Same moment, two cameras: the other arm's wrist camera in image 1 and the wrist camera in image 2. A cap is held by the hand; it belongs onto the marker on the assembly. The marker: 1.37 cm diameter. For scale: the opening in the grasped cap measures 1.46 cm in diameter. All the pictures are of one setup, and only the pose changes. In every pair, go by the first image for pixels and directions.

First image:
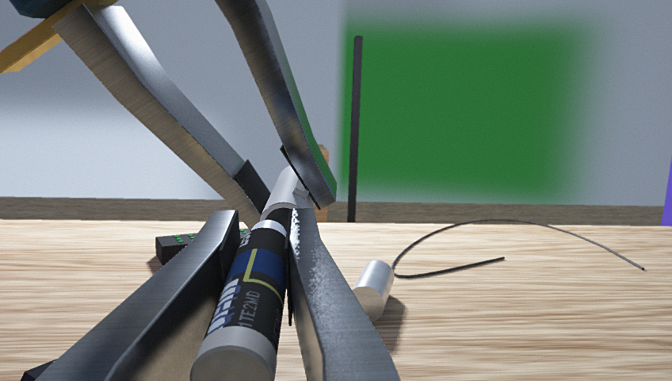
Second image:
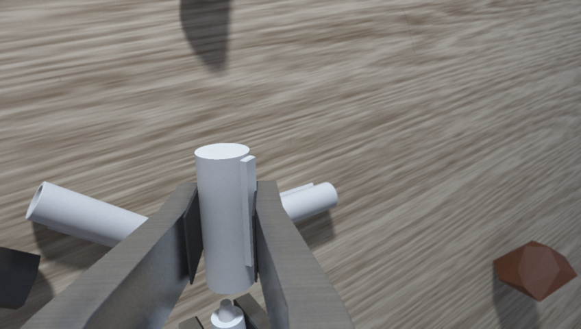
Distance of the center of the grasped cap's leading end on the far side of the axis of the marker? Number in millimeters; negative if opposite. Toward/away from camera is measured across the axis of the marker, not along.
1.2
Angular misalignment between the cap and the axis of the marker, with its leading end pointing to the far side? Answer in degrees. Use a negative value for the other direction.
-0.4
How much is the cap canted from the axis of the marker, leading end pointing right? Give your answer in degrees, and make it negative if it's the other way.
-2.7
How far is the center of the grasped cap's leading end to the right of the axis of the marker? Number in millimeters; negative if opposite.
4.4
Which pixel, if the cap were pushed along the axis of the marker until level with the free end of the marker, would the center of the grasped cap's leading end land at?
(282, 234)
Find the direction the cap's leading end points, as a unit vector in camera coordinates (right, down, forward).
[-0.02, 0.31, -0.95]

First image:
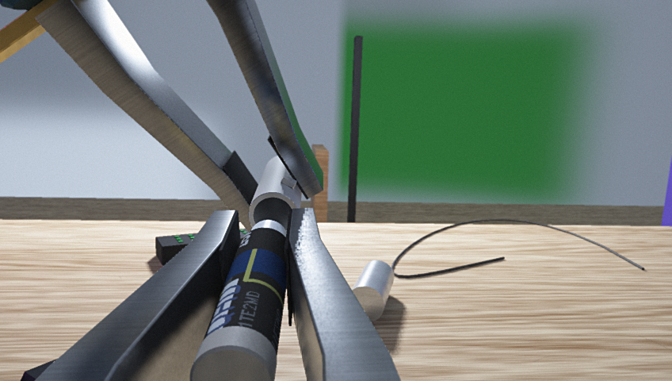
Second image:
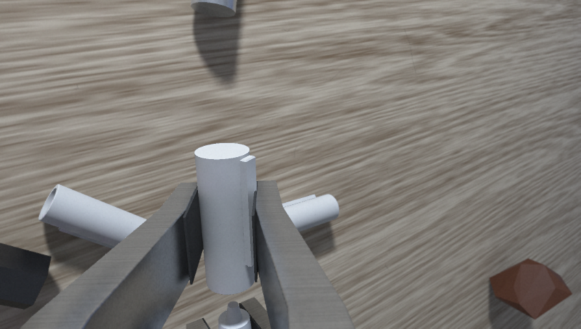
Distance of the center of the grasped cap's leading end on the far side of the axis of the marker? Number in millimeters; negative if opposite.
-0.1
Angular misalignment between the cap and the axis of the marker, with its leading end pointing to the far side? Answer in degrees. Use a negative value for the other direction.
0.0
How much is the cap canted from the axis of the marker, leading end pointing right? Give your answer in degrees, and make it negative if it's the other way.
0.0
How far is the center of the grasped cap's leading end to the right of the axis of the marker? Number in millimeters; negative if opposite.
-0.3
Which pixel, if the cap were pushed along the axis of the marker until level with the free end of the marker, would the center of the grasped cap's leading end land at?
(270, 228)
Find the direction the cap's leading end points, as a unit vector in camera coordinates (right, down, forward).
[0.02, 0.33, -0.94]

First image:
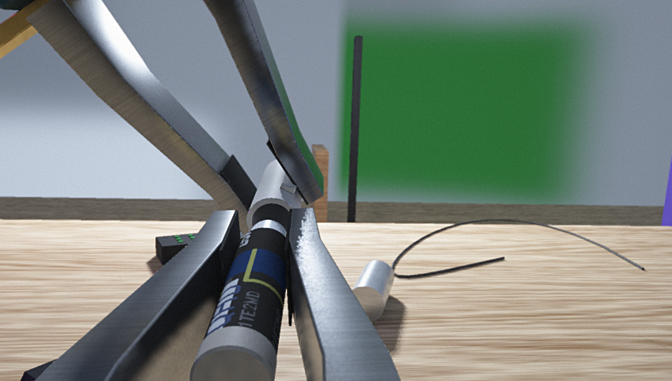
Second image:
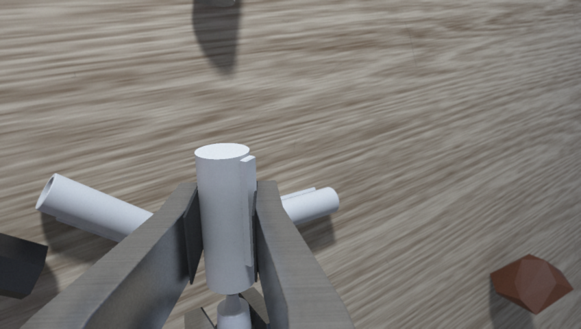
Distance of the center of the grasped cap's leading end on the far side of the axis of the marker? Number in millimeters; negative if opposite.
0.0
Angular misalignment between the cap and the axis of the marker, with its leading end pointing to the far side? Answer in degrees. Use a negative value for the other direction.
0.0
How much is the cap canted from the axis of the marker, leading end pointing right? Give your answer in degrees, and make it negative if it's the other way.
0.0
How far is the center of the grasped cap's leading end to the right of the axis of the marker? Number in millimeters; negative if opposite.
0.0
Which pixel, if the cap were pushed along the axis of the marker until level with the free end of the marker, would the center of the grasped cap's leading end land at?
(270, 229)
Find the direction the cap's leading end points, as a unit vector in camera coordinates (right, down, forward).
[0.02, 0.33, -0.94]

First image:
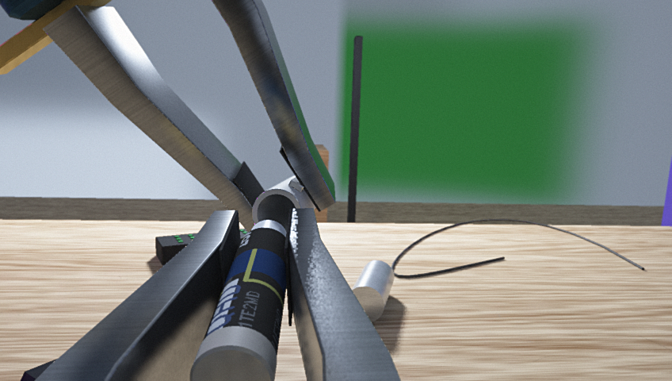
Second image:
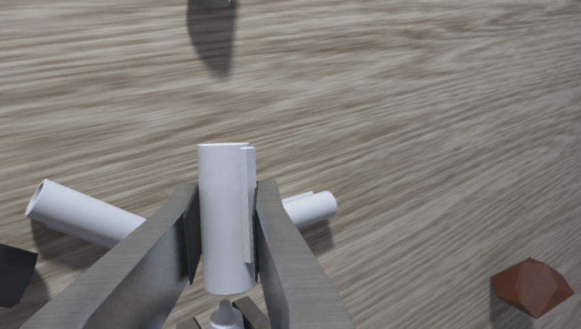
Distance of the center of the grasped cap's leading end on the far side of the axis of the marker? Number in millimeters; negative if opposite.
-2.3
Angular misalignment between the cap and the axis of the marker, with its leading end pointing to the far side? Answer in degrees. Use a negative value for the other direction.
-9.8
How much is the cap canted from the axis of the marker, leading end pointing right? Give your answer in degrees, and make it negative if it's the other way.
-9.6
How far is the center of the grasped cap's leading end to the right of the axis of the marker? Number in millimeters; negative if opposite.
0.8
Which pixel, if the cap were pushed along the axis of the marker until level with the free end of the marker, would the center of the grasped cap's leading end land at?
(274, 223)
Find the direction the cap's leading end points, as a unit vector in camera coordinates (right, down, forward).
[-0.09, 0.13, -0.99]

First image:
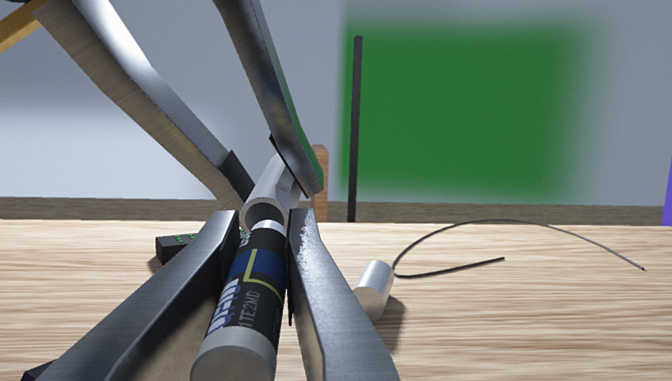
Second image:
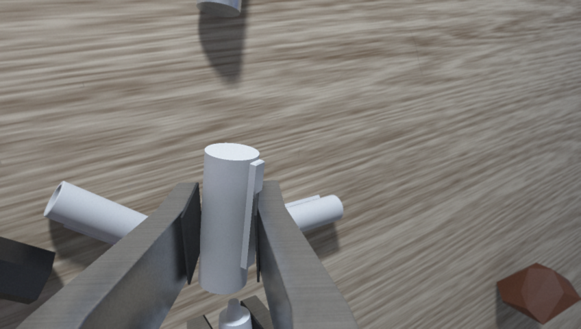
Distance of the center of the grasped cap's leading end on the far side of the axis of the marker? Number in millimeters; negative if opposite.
2.1
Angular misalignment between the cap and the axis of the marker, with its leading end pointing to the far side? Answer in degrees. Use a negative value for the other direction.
5.9
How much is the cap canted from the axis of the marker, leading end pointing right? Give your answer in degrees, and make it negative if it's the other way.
-4.4
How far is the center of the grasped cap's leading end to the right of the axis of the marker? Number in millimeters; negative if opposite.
-2.9
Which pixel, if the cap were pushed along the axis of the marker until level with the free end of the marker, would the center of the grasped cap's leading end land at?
(261, 232)
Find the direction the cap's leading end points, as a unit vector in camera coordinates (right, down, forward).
[-0.08, 0.40, -0.91]

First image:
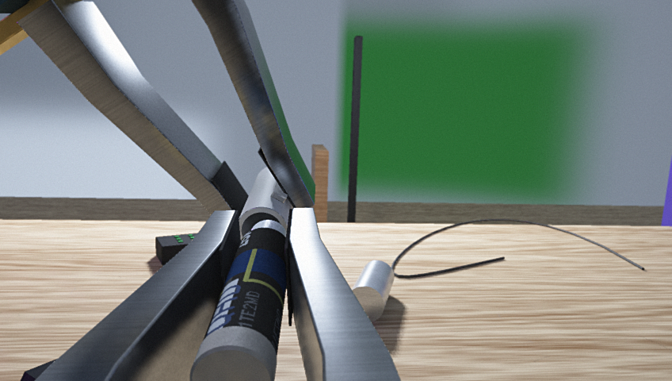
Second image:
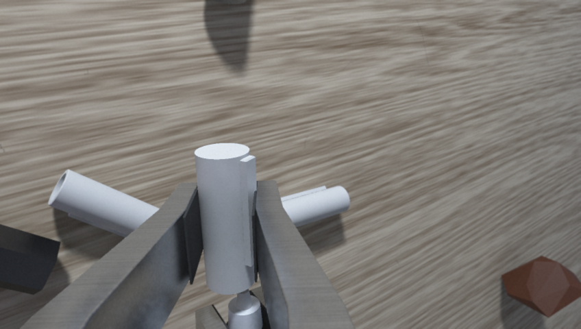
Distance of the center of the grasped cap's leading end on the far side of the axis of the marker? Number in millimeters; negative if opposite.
3.7
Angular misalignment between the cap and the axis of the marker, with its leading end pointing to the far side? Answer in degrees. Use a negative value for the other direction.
0.0
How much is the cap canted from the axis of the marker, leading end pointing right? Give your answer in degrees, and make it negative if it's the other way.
0.0
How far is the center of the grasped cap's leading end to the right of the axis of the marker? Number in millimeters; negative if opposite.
-2.6
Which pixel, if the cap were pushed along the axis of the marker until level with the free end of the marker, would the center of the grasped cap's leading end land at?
(260, 236)
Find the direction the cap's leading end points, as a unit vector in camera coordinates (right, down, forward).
[0.02, 0.33, -0.94]
